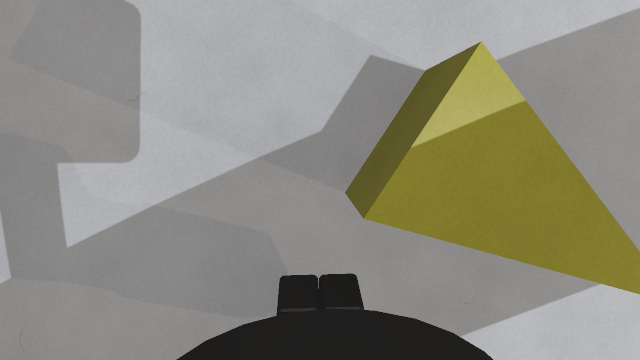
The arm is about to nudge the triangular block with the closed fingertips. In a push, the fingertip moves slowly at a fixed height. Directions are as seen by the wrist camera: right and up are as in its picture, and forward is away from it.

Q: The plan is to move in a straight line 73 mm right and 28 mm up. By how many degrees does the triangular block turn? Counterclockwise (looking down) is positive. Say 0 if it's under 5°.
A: 31

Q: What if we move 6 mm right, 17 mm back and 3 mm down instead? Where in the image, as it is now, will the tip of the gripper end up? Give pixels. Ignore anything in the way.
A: (342, 339)
